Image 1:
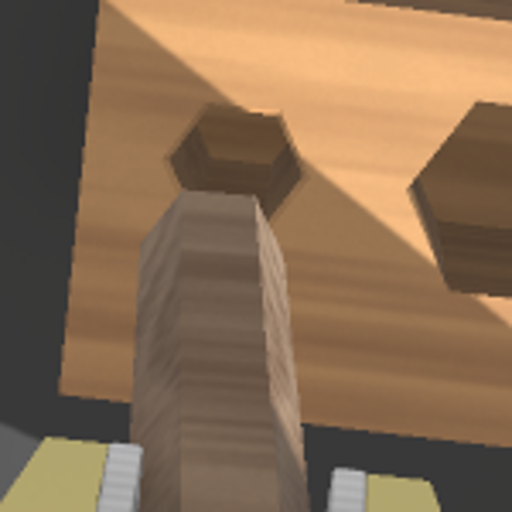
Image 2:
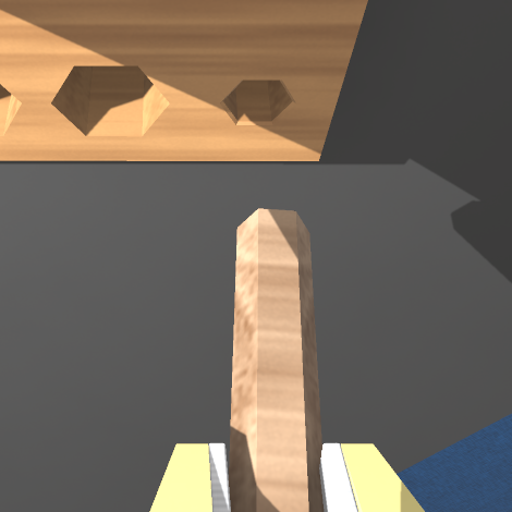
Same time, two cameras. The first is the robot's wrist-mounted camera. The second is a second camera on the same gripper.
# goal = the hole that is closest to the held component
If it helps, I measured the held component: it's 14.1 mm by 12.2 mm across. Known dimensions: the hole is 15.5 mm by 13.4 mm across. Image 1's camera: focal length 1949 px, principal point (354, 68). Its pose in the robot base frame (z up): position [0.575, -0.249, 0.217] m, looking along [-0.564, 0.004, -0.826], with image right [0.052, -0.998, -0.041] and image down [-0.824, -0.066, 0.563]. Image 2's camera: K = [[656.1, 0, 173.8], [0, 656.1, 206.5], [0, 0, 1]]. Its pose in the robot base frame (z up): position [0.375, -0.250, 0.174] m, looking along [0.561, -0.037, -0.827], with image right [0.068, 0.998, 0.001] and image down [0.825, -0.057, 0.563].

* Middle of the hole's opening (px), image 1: (235, 169)
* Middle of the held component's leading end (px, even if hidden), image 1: (211, 245)
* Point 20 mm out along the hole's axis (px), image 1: (225, 219)
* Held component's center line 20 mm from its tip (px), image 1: (214, 343)
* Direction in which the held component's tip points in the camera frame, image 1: [-0.08, -0.35, 0.93]
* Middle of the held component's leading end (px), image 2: (273, 226)
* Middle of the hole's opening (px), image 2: (258, 103)
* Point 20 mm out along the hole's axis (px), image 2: (265, 176)
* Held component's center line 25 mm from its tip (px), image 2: (274, 338)
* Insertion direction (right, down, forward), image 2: [0.00, -0.83, 0.55]
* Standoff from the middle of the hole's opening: 32 mm
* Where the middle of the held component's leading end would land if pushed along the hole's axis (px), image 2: (261, 105)
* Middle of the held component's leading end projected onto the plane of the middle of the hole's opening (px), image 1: (229, 162)
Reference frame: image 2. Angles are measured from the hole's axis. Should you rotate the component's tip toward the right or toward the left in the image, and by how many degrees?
Toward the left, 4°
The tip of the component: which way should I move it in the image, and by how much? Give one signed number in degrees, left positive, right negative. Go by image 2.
4°
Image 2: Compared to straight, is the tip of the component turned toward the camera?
No
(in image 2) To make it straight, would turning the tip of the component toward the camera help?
Yes
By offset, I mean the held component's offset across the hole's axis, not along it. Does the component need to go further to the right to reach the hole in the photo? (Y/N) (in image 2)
N
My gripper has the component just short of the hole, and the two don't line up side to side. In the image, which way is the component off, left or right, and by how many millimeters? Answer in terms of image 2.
Right, 1 mm
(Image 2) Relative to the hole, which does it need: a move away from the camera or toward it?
toward
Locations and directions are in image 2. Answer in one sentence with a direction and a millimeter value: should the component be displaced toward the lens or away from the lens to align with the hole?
It should be displaced 1 mm toward the lens.
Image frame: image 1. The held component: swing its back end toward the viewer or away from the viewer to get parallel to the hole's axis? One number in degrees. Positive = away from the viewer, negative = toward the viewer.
-8
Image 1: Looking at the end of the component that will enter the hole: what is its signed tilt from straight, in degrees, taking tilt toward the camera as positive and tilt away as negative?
8°
